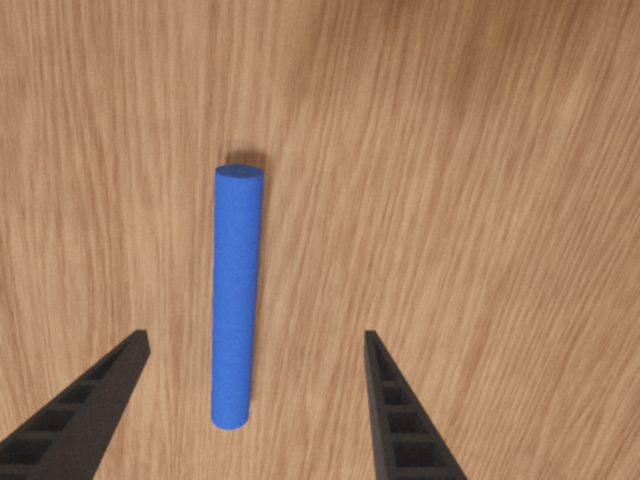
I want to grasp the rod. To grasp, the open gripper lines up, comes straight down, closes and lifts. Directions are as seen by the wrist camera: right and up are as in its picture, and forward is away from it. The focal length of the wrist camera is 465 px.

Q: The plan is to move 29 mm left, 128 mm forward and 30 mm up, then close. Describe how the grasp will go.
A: It's held firmly, and lifts cleanly.

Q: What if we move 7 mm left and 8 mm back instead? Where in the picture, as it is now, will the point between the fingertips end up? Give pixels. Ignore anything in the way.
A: [229, 347]

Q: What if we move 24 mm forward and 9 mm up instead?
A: [265, 302]

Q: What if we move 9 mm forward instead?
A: [259, 335]

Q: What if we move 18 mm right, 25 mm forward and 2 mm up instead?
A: [315, 320]
